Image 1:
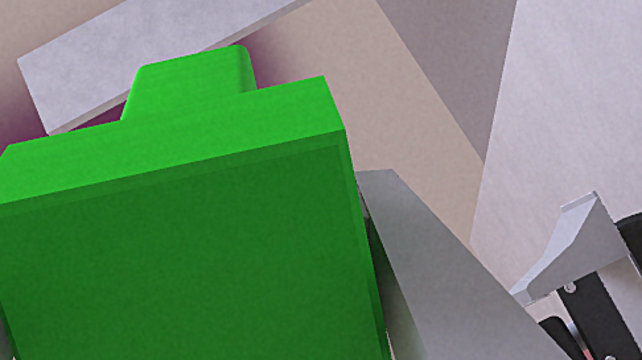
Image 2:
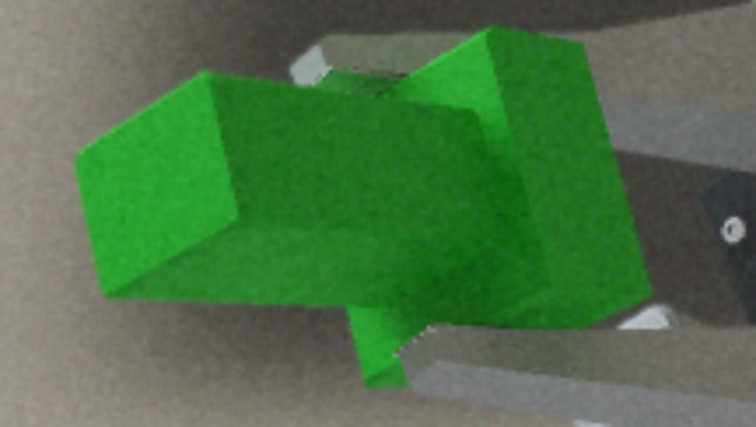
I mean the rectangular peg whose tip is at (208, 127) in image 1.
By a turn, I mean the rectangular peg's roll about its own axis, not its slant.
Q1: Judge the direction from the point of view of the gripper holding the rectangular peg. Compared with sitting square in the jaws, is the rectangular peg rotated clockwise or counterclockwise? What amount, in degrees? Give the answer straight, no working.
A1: 9° counterclockwise
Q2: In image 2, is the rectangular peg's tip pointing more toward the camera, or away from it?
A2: toward
